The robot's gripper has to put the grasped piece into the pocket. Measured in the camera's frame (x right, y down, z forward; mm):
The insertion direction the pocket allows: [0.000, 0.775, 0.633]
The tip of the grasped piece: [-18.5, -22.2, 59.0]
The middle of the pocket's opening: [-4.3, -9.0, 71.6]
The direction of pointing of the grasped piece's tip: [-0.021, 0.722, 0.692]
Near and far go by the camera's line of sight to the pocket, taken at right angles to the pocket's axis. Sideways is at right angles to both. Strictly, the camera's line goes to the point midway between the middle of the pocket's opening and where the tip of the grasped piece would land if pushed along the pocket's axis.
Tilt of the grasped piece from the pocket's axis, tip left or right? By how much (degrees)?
0.3° left
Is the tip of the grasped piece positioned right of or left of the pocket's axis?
left
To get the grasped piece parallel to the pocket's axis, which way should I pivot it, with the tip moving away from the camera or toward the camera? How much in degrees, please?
4.7° toward
